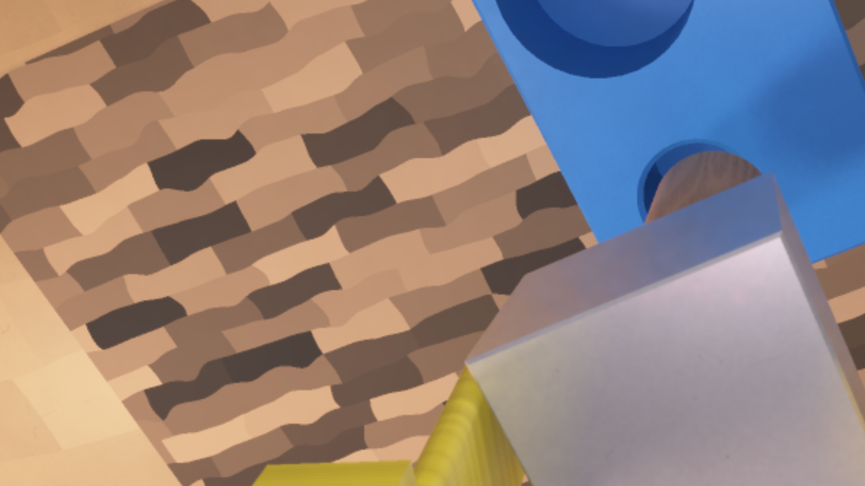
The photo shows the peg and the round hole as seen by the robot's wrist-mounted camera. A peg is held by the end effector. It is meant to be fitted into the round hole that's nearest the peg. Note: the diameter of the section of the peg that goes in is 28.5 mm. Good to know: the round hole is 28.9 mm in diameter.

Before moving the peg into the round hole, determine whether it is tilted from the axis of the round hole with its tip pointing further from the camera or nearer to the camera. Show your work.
Tip at (714, 209)
50 mm back along its center line: (707, 272)
If it were straight, that would be at (709, 302)
The difference has a component of 28.6 px nearer to the camera
At about 4.82 px/mm, that's 28.6 / 4.82 = 5.9 mm
Its tail end leans asin(5.9 / 50) = 7° that way, so its tip points further from the camera
Answer: further
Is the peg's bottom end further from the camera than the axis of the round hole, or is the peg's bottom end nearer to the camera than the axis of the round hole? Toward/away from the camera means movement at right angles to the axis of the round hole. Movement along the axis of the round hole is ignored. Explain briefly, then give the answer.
Tip at (714, 209), round hole at (698, 198)
Gap along the axis ≈ 21.6 mm
Pushed straight in, it lands at (715, 179)
Its miss has a component of 19.8 px nearer to the camera
Scale that way ≈ 3.67 px/mm
Offset = 19.8 / 3.67 = 5.4 mm
Answer: nearer
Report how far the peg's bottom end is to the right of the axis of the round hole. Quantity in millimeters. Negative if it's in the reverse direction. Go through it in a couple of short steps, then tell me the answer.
Tip at (714, 209), round hole at (698, 198)
Gap along the axis ≈ 21.6 mm
Pushed straight in, it lands at (715, 179)
Its miss has a component of 15.8 px to the right
Scale that way ≈ 3.88 px/mm
Offset = 15.8 / 3.88 = 4.1 mm
Answer: 4.1
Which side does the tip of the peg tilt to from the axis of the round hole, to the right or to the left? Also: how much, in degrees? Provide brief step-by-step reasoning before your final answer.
Tip at (714, 209)
50 mm back along its center line: (707, 272)
If it were straight, that would be at (709, 302)
The difference has a component of 3.7 px to the left
At about 5.33 px/mm, that's 3.7 / 5.33 = 0.7 mm
Its tail end leans asin(0.7 / 50) = 1° that way, so its tip points to the right
Answer: 1 degree right
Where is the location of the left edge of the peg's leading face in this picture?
(659, 205)
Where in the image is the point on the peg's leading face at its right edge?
(768, 213)
